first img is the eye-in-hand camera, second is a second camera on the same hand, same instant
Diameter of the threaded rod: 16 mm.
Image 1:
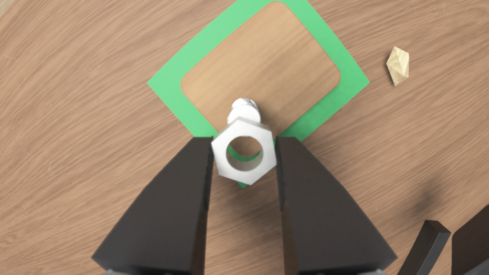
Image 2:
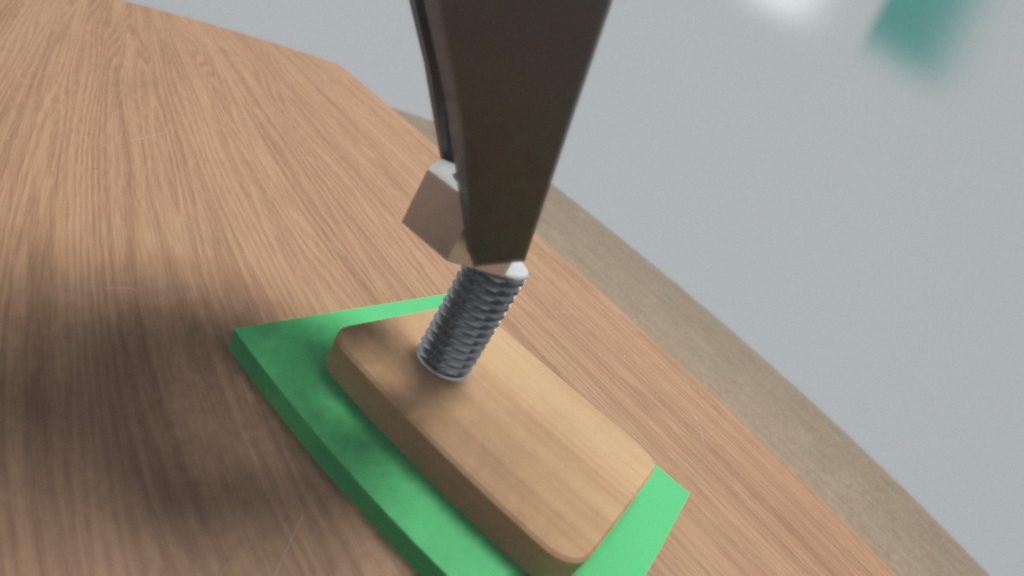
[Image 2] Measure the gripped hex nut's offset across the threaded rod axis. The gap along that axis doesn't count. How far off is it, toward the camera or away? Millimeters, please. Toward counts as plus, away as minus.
+5 mm
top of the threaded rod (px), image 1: (244, 120)
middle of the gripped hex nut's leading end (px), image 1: (244, 145)
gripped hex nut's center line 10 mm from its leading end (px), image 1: (244, 151)
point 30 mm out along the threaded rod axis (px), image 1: (244, 134)
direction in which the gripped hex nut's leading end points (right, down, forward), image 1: [0.00, -0.23, 0.97]
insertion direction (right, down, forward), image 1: [0.00, -0.23, 0.97]
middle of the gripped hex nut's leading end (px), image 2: (457, 240)
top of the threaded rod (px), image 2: (501, 258)
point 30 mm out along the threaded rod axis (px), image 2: (564, 150)
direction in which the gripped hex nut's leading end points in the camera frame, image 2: [-0.48, 0.80, 0.36]
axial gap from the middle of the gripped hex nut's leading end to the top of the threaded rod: 0 mm
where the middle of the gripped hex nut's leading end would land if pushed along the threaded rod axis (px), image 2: (457, 241)
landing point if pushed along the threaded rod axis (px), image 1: (244, 145)
